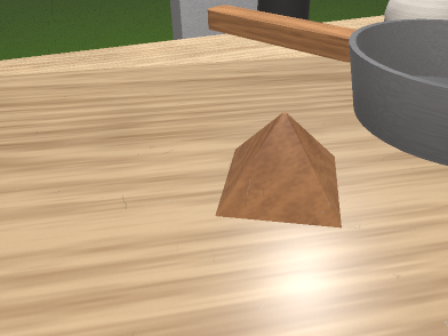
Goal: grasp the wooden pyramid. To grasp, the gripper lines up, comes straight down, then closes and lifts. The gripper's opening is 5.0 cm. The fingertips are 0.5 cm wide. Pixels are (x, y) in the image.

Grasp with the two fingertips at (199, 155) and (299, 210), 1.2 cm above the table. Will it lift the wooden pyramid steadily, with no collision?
No.
